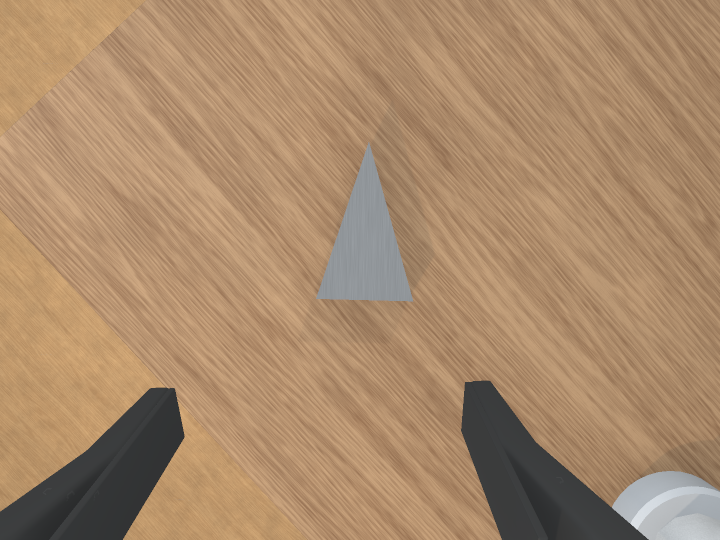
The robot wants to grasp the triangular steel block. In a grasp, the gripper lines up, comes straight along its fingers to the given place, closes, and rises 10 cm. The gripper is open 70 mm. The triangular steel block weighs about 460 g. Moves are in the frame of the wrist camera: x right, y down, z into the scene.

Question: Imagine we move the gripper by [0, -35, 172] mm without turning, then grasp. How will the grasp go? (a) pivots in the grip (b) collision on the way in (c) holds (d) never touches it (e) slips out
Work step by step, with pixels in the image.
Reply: Open fingertips: [297, 270] and [395, 268]
Their height above the table: -11 mm
Way in: a finger hits the triangular steel block at [408, 295].
Answer: b
